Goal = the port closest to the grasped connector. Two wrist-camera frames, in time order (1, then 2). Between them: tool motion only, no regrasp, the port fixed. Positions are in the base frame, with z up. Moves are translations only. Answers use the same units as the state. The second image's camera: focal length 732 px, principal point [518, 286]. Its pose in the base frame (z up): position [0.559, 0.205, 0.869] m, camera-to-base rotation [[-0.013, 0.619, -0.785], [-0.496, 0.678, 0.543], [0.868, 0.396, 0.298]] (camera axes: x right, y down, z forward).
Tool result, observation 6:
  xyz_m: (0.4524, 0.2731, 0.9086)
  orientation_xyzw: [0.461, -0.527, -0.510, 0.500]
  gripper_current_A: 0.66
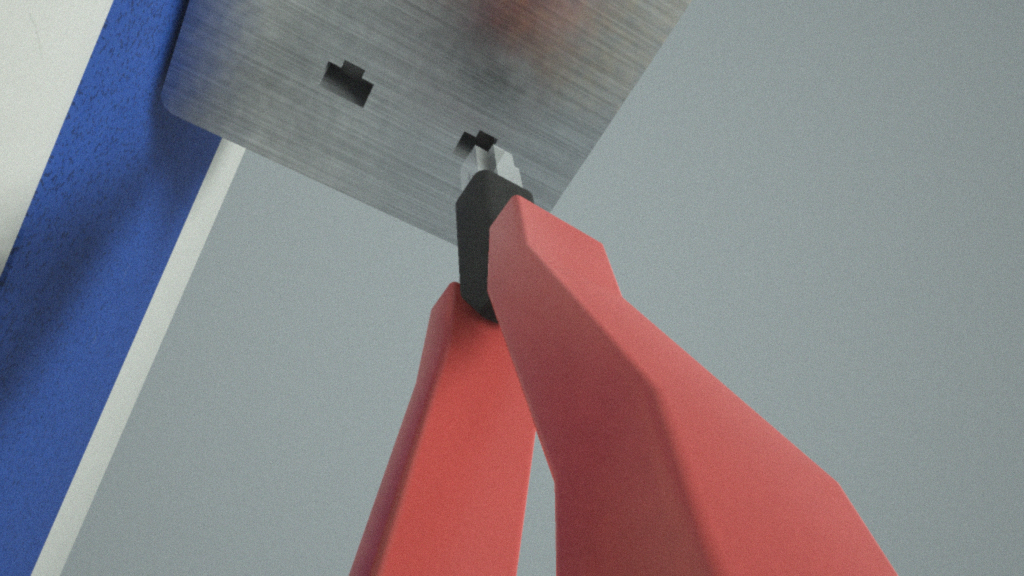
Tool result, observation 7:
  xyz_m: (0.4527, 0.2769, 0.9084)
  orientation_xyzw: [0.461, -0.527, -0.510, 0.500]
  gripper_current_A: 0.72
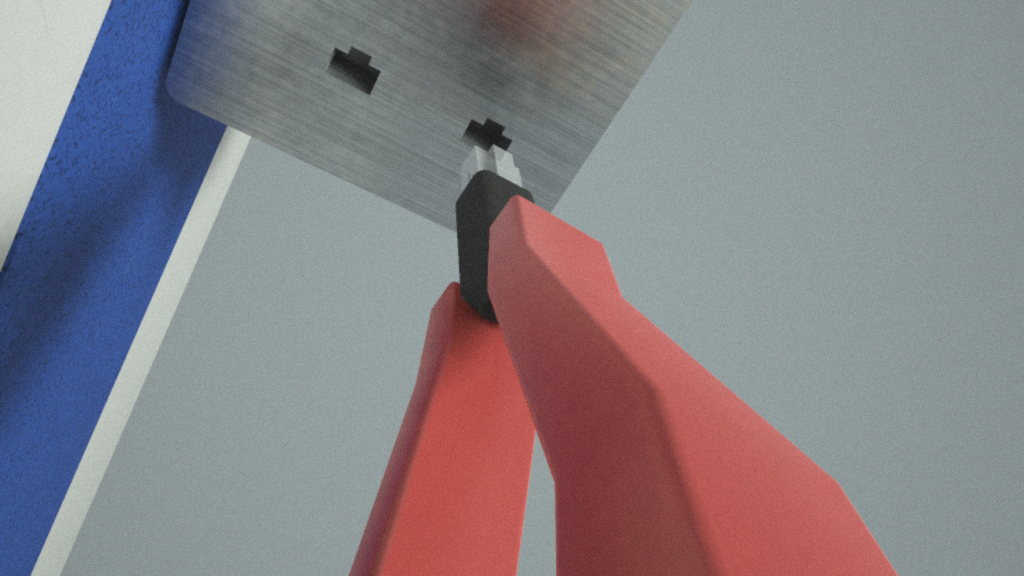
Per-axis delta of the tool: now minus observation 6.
(0.0003, 0.0038, -0.0002)

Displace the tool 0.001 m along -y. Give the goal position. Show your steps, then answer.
Now at (0.4527, 0.2769, 0.9084)
Move by (0.0000, -0.0010, 0.0000)
x: 0.4527 + 0.0000 = 0.4527
y: 0.2769 - 0.0010 = 0.2759
z: 0.9084 + 0.0000 = 0.9084
=> (0.4527, 0.2759, 0.9084)
